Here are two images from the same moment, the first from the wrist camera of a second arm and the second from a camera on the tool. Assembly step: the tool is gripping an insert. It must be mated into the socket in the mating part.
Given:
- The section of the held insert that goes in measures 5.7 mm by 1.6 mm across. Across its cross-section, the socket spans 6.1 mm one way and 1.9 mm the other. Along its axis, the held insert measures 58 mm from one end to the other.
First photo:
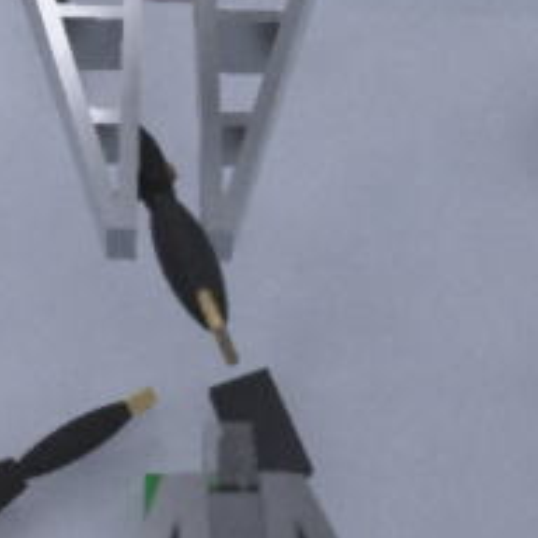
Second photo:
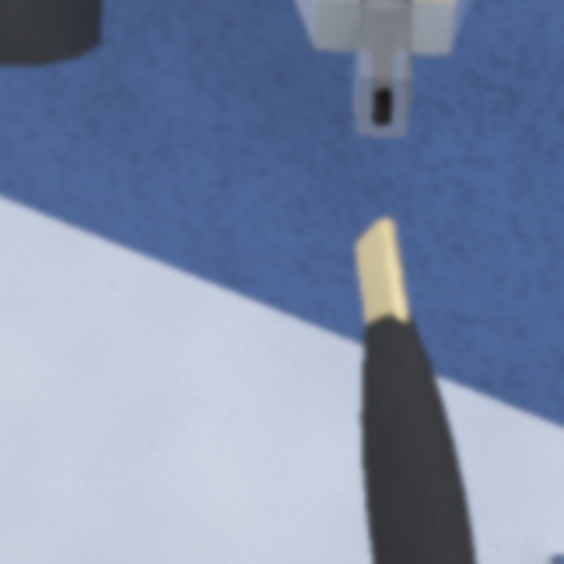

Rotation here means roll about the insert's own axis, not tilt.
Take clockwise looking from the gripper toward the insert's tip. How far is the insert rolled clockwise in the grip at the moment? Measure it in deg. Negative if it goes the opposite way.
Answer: 24
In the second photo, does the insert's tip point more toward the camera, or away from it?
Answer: Away
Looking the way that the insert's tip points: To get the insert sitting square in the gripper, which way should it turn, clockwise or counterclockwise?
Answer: Counterclockwise
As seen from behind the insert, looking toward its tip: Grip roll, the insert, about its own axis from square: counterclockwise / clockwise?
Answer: Clockwise
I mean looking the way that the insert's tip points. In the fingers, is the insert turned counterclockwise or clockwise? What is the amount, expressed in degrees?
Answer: Clockwise, 24°
